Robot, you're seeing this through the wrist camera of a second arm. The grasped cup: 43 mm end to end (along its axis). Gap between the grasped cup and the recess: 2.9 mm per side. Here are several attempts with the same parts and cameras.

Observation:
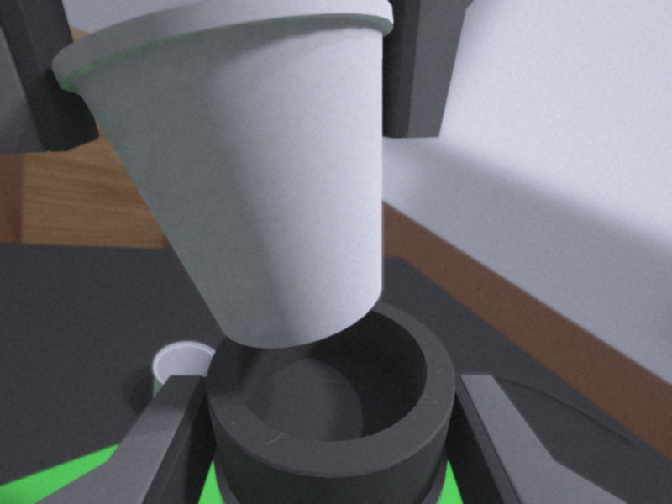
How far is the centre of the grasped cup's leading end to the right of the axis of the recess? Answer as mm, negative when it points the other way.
-5.9
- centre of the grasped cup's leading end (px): (300, 293)
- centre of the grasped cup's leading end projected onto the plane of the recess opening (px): (302, 341)
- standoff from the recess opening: 12.1 mm

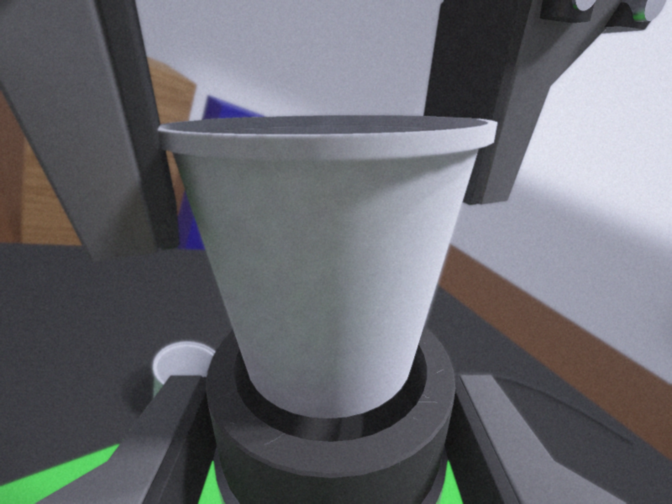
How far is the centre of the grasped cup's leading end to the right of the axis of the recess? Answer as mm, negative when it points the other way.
-0.3
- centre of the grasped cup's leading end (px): (329, 348)
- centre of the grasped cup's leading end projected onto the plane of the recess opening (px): (329, 355)
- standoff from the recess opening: 1.8 mm

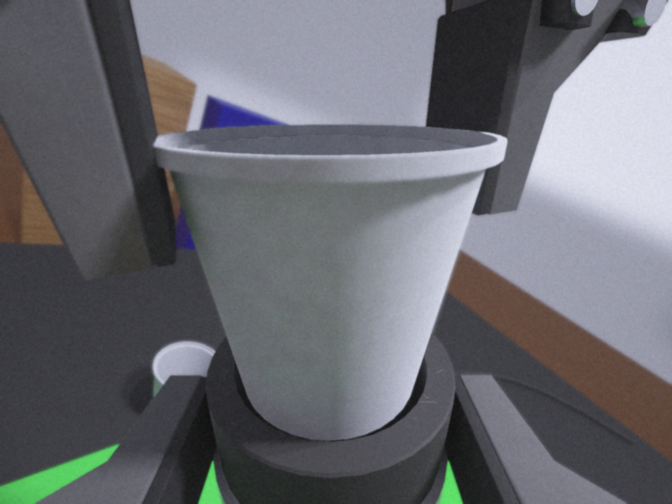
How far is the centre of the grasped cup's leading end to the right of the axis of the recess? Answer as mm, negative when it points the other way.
-0.3
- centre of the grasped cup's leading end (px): (329, 364)
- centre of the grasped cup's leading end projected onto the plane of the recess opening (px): (329, 364)
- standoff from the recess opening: 0.2 mm

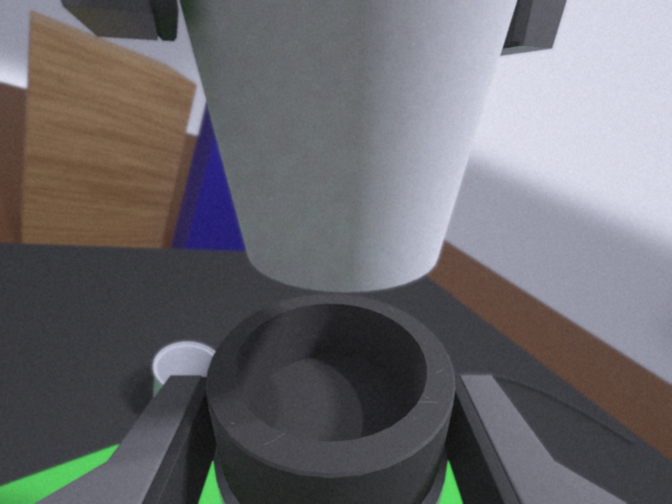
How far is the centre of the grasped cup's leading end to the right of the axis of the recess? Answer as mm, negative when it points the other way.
2.0
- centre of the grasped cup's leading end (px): (342, 244)
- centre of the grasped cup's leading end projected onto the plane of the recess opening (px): (340, 352)
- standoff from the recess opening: 24.4 mm

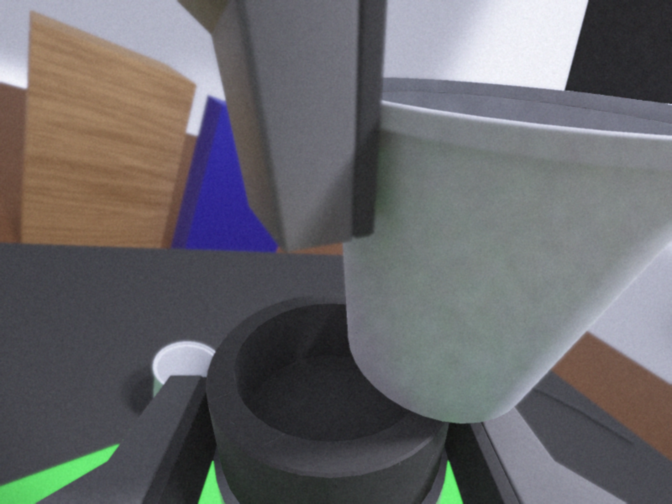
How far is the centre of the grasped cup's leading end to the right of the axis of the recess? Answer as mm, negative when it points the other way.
19.9
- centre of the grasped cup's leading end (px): (433, 341)
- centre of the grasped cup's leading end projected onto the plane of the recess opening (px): (429, 363)
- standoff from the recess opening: 5.4 mm

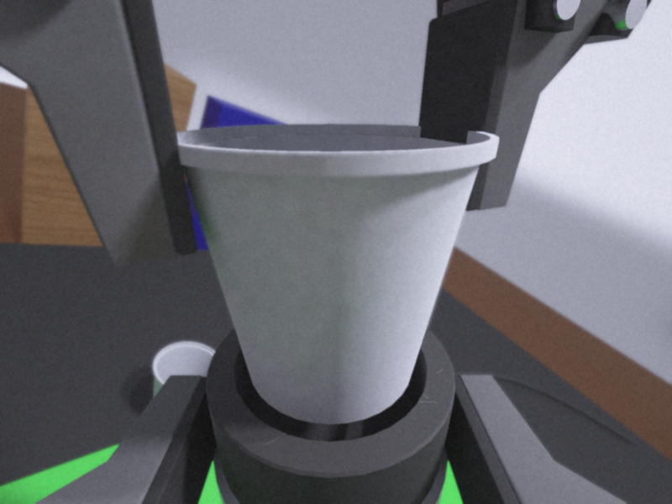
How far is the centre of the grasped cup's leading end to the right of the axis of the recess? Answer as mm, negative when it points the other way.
0.0
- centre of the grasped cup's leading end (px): (330, 354)
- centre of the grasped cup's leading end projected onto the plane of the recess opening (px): (330, 354)
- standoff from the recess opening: 0.2 mm

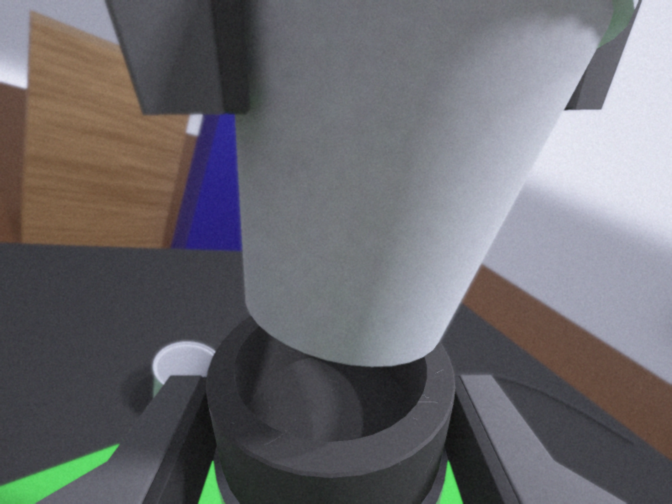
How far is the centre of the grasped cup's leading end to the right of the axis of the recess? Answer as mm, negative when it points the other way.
2.4
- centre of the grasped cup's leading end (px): (343, 301)
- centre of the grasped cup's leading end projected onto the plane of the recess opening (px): (342, 374)
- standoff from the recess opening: 16.5 mm

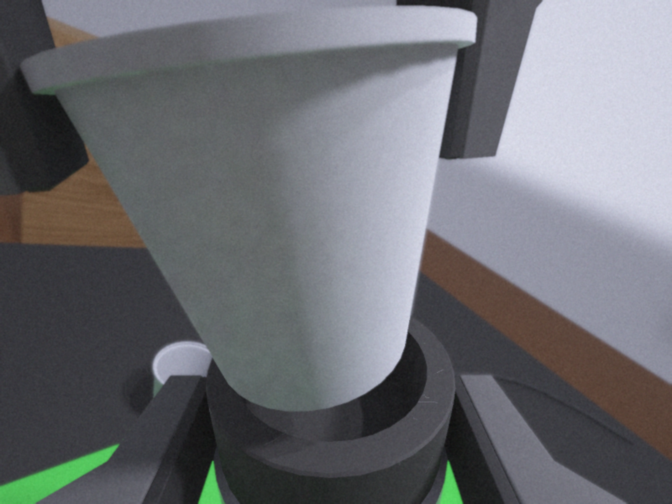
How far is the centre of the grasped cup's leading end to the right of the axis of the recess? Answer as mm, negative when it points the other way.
-3.4
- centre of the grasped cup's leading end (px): (312, 331)
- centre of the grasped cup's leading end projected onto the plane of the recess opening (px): (313, 372)
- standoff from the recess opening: 9.9 mm
